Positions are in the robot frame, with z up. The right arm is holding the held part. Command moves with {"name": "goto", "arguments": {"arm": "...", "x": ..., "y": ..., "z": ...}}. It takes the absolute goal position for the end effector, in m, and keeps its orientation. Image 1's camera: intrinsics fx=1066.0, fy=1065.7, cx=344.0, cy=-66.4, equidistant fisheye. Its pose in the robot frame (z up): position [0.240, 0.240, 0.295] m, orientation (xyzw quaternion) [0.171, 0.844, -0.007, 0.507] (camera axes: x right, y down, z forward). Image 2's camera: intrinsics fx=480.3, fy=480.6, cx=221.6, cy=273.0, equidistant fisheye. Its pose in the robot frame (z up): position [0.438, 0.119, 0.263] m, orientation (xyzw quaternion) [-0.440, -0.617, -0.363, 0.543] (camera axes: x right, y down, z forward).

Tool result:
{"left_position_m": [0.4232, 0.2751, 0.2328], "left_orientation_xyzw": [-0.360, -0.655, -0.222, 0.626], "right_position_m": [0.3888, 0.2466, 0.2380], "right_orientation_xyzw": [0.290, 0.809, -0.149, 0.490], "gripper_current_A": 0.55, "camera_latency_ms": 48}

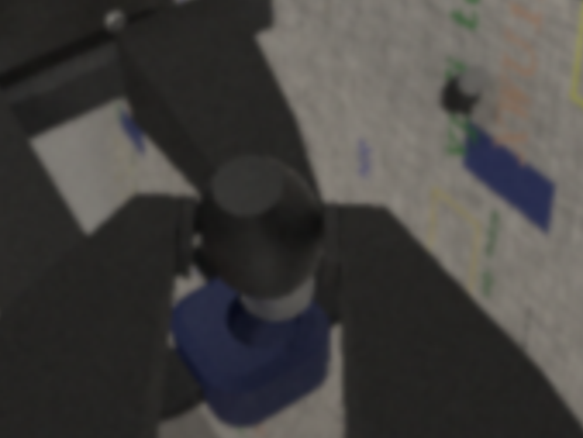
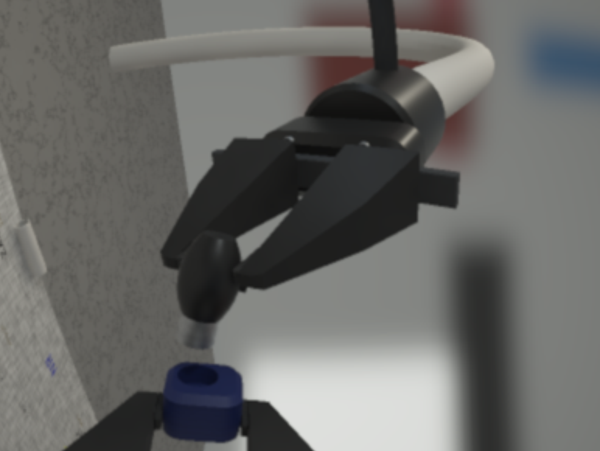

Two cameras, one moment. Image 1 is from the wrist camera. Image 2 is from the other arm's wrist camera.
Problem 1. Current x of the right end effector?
0.3888 m
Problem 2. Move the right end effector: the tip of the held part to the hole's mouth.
{"name": "goto", "arguments": {"arm": "right", "x": 0.3989, "y": 0.2518, "z": 0.2383}}
